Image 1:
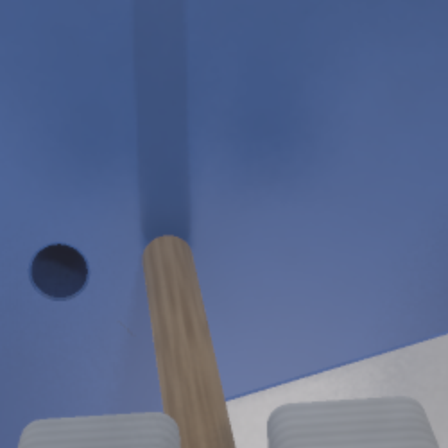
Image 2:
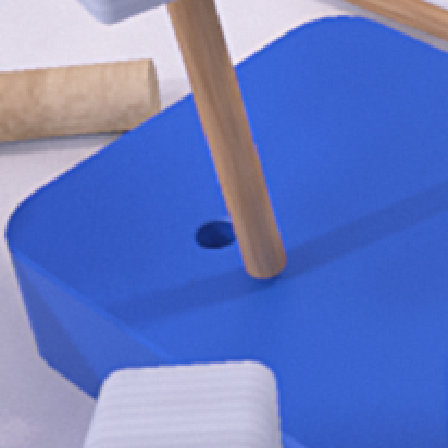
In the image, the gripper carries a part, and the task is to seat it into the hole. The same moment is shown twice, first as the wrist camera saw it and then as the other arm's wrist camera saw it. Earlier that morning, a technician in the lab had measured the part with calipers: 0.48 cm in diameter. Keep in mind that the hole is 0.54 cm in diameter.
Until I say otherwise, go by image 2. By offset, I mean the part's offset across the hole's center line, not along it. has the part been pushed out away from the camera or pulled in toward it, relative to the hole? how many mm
pulled in toward the camera, 9.3 mm
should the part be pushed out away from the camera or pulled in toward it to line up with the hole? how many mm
pushed out away from the camera, 9.3 mm
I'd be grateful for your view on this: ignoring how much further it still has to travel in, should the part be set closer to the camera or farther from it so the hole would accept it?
farther
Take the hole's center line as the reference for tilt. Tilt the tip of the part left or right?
Left
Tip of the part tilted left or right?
Right
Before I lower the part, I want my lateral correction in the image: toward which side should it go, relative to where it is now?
The left.
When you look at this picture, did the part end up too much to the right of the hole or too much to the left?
right
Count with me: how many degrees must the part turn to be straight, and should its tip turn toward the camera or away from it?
6.6 degrees, toward the camera.
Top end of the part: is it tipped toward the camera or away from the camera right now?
toward
